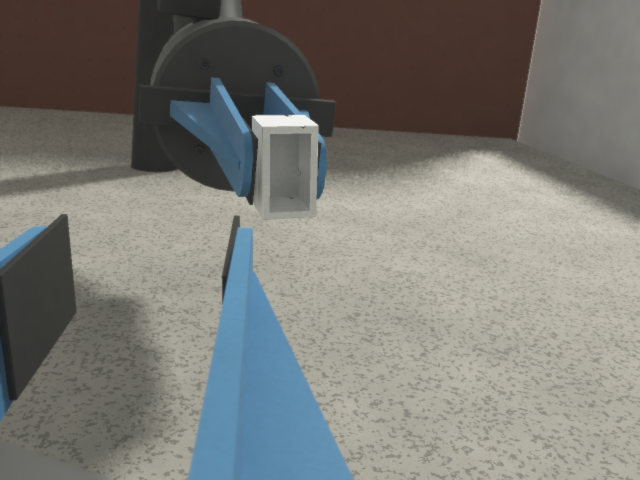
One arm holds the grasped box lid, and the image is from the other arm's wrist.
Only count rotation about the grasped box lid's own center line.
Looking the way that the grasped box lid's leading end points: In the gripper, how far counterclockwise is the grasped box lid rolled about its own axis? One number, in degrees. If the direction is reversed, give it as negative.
-5
